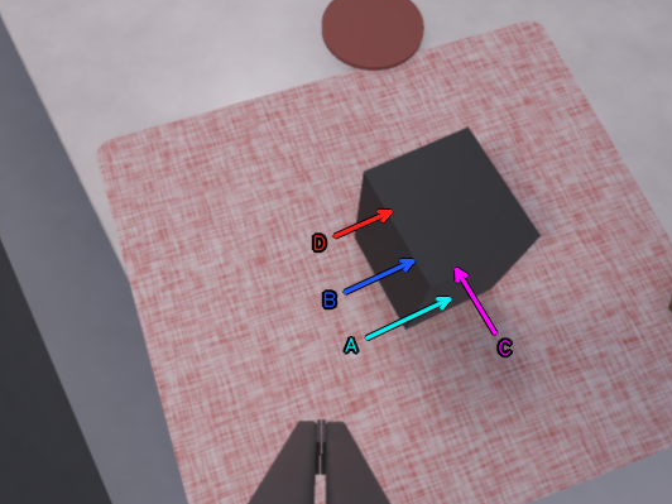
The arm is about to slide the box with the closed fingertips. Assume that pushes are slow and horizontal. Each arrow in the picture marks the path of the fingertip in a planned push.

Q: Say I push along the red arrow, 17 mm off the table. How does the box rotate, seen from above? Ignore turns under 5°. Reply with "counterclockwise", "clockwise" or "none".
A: clockwise
